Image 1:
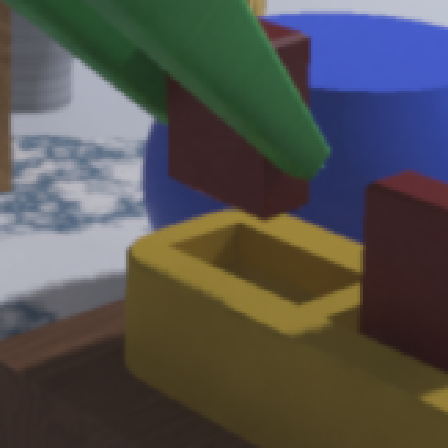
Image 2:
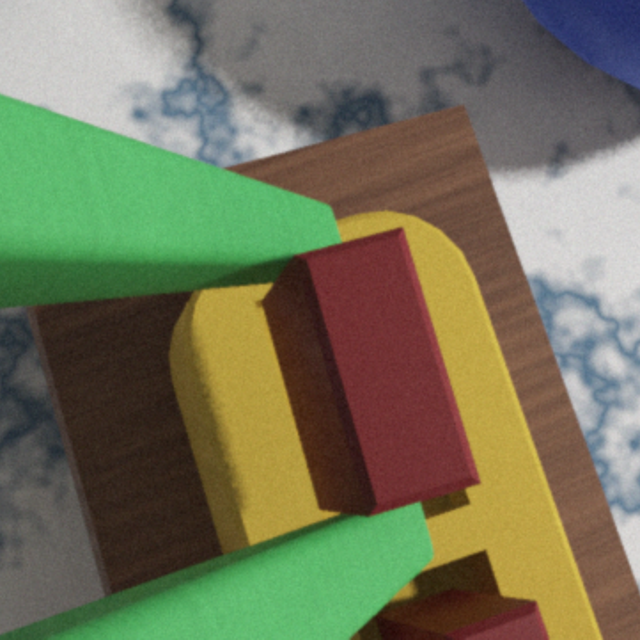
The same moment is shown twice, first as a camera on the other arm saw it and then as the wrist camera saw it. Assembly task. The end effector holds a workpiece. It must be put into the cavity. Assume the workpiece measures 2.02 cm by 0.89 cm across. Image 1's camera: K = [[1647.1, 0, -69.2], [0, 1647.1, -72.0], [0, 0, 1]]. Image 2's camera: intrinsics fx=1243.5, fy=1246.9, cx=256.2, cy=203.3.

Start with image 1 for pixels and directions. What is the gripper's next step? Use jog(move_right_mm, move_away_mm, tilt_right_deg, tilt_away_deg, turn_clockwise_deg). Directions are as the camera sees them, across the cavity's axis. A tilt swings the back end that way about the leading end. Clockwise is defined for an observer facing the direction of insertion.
jog(4.7, 2.9, 2, 3, -2)
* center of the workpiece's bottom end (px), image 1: (236, 193)
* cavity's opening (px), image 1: (267, 261)
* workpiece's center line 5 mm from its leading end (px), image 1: (236, 162)
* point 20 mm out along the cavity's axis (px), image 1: (271, 133)
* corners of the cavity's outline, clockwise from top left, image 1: (167, 245), (239, 222), (372, 278), (298, 305)
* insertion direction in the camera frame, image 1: [0.01, 0.98, 0.21]
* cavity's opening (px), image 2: (361, 402)
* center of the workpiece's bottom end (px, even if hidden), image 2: (333, 392)
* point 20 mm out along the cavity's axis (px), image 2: (413, 379)
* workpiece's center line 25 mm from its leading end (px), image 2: (384, 368)
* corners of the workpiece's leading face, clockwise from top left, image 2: (269, 308), (342, 288), (397, 477), (323, 499)
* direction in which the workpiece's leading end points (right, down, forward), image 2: [-0.10, 0.22, 0.97]
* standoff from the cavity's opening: 11.5 mm
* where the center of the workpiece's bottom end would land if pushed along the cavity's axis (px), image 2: (310, 404)
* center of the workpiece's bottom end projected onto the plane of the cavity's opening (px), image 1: (235, 267)
